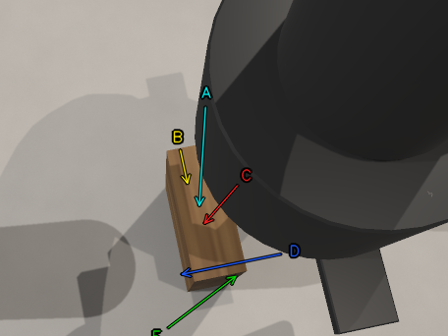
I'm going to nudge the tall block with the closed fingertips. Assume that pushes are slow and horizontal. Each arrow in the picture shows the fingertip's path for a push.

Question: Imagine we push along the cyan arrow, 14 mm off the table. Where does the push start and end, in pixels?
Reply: From [205, 107] to [199, 205]

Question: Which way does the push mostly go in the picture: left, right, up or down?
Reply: down

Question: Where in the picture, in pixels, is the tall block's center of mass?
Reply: [200, 223]

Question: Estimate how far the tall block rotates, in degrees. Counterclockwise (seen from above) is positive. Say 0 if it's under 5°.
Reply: 0
